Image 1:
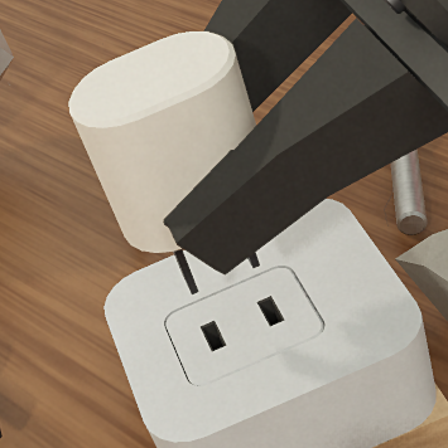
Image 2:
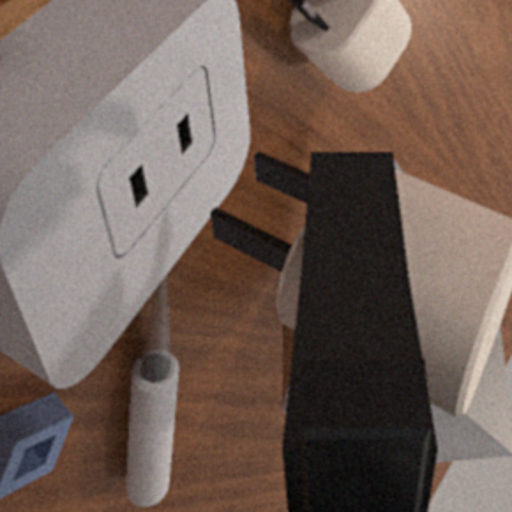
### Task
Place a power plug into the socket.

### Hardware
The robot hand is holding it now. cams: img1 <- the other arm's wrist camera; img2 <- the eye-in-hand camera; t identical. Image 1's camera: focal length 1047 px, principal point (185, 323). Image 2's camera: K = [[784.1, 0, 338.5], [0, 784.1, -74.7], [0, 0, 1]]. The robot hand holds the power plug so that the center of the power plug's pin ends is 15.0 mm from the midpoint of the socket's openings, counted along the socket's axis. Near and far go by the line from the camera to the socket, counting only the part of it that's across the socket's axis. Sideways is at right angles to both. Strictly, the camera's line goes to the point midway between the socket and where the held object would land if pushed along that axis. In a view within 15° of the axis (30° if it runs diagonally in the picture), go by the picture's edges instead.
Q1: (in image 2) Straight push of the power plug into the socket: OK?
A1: Yes. It's lined up and straight, so slide it straight in.
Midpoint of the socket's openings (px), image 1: (241, 323)
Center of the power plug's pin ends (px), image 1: (221, 271)
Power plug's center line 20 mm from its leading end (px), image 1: (193, 193)
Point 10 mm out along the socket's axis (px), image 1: (229, 289)
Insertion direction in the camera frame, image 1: [0.28, 0.67, 0.69]
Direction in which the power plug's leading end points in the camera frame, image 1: [0.28, 0.67, 0.69]
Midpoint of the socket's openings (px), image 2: (162, 159)
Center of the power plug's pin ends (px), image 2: (235, 192)
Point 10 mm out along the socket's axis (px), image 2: (209, 181)
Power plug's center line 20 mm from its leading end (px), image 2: (340, 242)
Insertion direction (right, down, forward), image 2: [-0.88, -0.26, 0.39]
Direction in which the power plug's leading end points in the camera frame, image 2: [-0.88, -0.27, 0.39]
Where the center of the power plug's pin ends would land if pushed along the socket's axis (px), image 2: (163, 158)
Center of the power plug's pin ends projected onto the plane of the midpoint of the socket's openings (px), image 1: (240, 323)
